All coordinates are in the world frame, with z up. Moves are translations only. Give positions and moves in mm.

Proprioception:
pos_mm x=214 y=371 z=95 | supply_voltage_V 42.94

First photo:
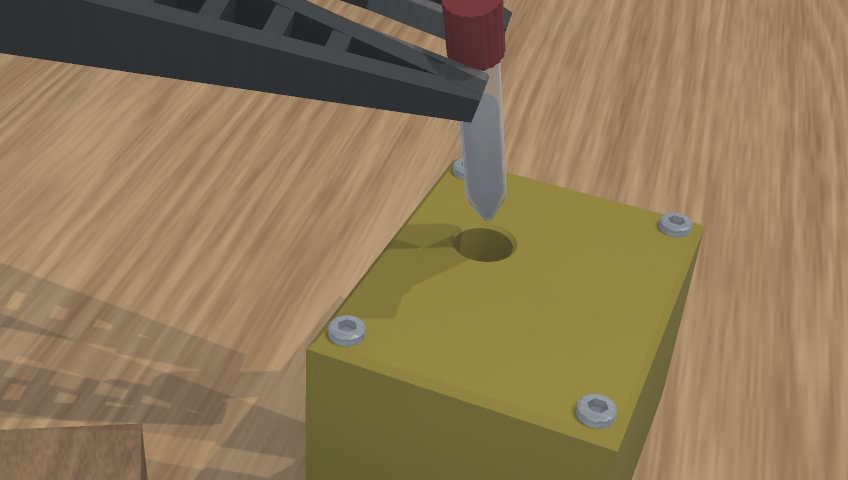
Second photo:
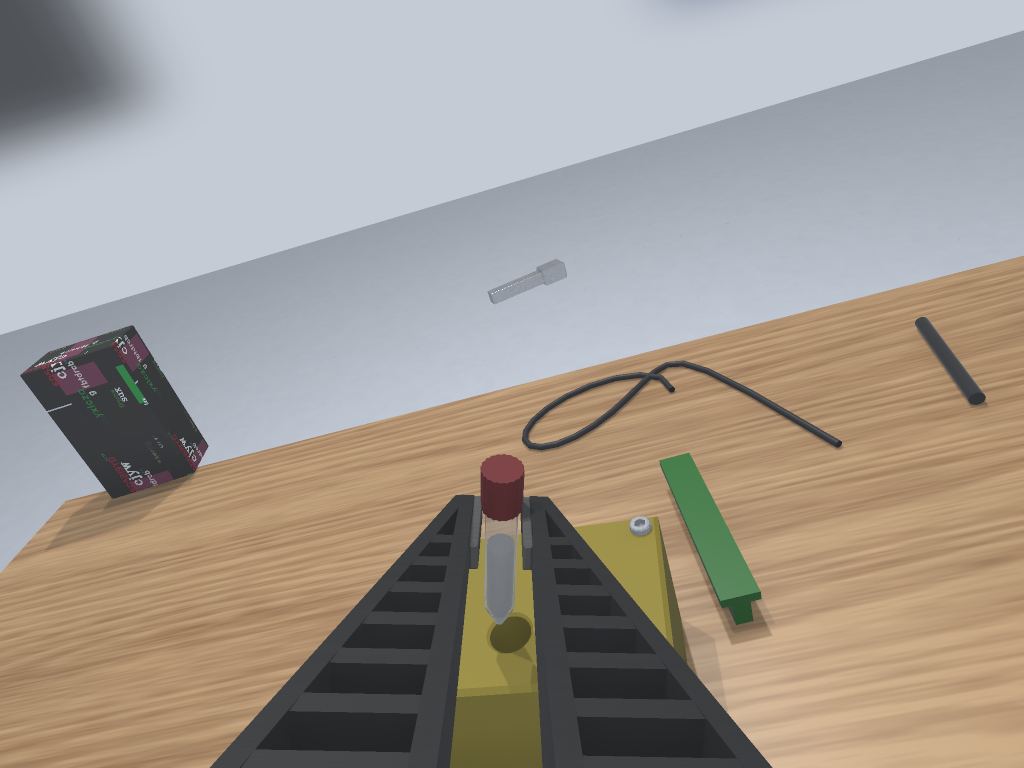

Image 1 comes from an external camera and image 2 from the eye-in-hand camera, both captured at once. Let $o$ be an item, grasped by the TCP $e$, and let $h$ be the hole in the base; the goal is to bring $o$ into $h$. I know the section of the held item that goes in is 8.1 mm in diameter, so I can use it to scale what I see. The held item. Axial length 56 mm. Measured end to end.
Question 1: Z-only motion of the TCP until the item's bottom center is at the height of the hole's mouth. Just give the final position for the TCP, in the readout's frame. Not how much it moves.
x=214 y=371 z=90
